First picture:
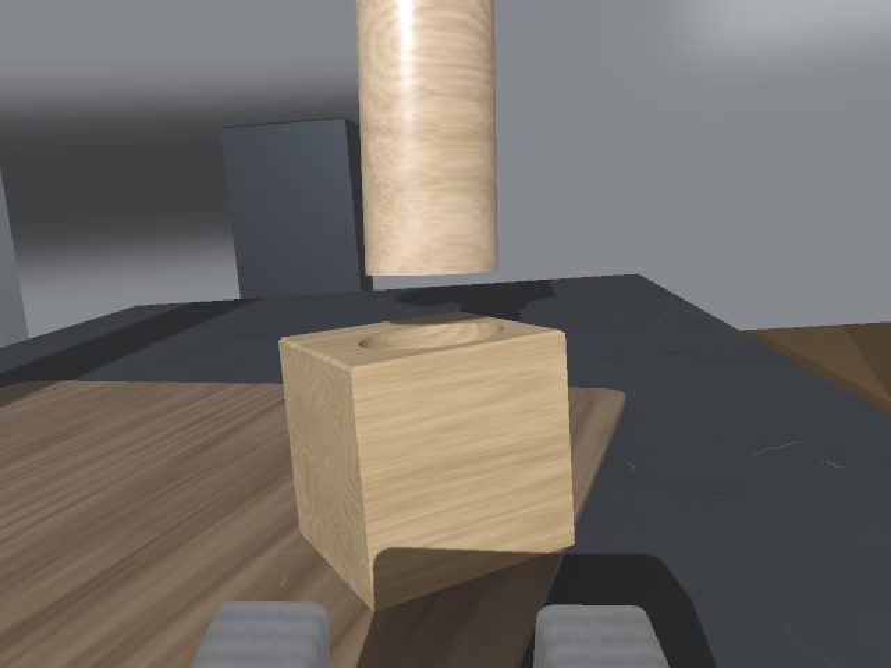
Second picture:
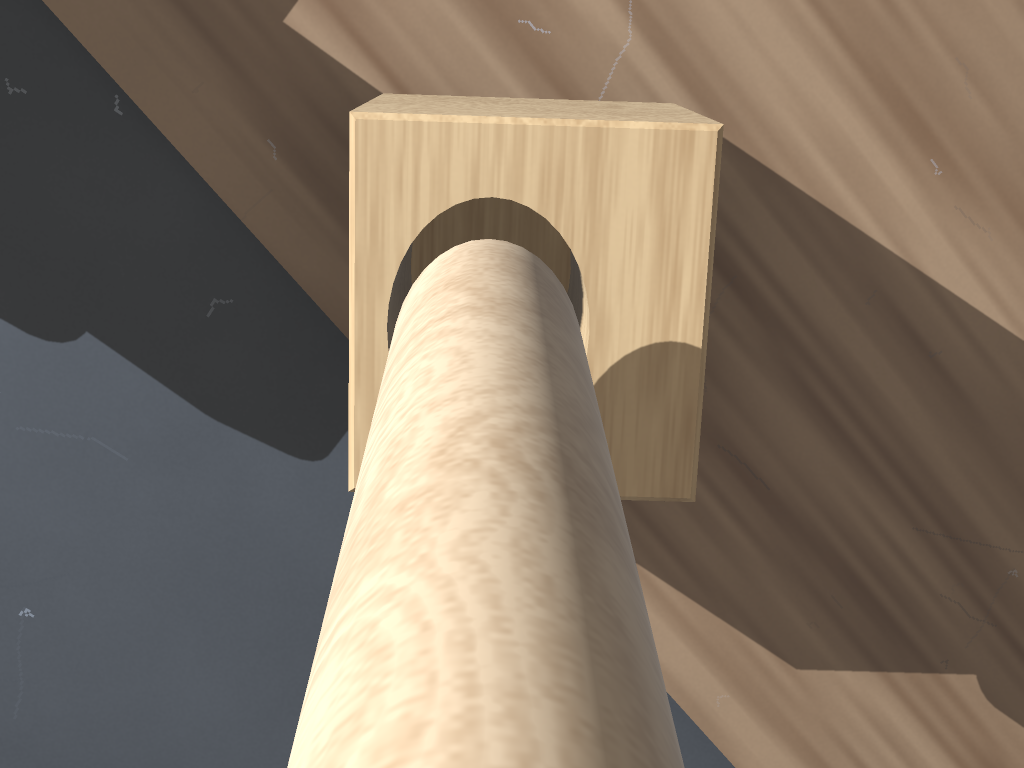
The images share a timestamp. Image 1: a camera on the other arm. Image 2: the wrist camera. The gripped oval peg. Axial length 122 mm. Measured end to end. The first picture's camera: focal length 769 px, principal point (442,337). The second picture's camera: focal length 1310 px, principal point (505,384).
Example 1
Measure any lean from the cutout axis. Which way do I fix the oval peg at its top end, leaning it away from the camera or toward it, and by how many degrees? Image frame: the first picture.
Toward the camera, 2°
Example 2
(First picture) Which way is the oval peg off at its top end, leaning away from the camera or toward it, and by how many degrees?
Away from the camera, 2°
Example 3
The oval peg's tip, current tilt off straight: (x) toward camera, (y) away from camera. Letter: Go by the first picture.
x
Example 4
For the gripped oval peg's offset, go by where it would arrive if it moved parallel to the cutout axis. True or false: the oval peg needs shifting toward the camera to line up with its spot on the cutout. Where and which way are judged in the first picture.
True
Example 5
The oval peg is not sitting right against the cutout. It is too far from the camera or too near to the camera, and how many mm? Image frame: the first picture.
Too far from the camera, by 1 mm.
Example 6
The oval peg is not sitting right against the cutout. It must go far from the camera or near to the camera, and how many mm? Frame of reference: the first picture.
Near to the camera, by 1 mm.
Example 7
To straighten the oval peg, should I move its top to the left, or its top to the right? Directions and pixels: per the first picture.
Top to the left
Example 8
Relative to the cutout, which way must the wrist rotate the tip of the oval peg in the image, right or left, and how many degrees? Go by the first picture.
Right, 3 degrees
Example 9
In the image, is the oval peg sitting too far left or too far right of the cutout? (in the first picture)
Right
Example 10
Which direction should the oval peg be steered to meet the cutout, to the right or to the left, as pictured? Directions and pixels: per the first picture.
It should be steered to the left.
